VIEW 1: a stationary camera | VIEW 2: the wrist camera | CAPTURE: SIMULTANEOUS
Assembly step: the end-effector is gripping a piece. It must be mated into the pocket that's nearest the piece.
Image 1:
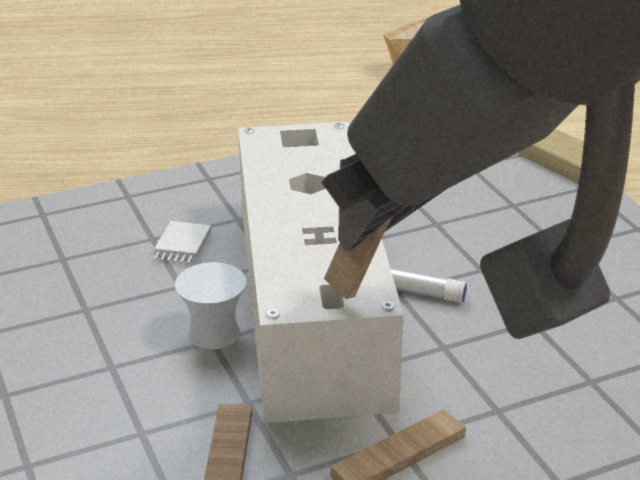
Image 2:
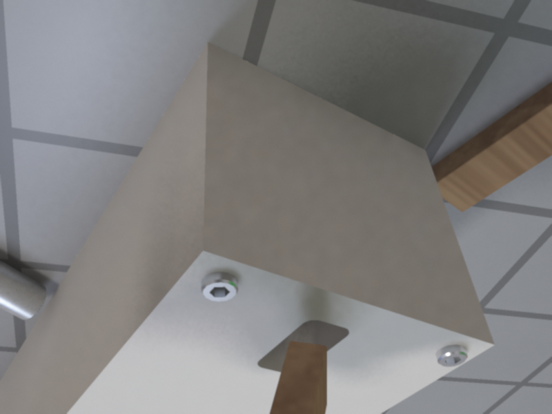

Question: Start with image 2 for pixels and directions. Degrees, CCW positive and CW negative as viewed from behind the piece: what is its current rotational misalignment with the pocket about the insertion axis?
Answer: 37°

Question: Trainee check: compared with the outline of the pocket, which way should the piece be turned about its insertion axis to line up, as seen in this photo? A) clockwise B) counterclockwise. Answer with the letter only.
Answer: A

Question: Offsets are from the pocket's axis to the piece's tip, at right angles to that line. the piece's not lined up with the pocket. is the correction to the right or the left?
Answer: to the left

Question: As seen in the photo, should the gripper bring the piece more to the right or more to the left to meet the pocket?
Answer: It should bring it more to the left.

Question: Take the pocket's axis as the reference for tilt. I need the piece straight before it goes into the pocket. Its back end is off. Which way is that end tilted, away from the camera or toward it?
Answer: Toward the camera.

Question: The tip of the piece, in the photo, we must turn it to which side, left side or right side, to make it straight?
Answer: left

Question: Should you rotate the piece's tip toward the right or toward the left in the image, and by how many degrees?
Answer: Toward the left, 16°

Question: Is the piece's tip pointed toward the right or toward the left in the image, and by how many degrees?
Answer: Toward the right, 16°

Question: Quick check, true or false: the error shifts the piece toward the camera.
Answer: True

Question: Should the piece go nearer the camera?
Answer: No
